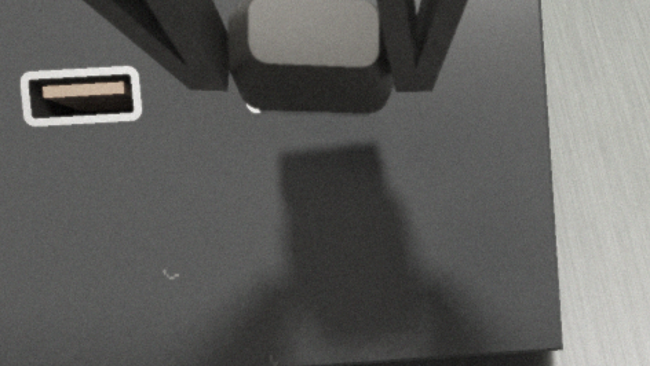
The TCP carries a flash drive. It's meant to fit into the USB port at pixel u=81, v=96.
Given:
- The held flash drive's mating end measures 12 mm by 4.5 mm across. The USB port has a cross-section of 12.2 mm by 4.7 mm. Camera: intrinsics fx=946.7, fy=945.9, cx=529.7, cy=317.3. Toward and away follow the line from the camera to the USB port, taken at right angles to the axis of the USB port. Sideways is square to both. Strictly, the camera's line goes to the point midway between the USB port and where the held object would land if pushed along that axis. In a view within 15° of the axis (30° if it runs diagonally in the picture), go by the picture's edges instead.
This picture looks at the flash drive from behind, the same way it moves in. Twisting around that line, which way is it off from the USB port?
Clockwise.

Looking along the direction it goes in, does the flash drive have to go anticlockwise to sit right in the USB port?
Yes

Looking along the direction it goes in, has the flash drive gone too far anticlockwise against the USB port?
No

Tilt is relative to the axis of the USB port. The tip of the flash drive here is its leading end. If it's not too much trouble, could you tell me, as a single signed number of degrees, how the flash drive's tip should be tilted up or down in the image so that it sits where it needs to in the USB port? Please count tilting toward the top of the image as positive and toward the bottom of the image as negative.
+5°

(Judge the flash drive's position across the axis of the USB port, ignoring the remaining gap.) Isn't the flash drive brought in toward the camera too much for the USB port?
Yes

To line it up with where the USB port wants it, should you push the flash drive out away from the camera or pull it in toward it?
Push out

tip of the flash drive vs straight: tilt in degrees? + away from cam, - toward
+9°

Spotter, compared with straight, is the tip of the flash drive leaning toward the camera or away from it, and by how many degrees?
Away from the camera, 9°
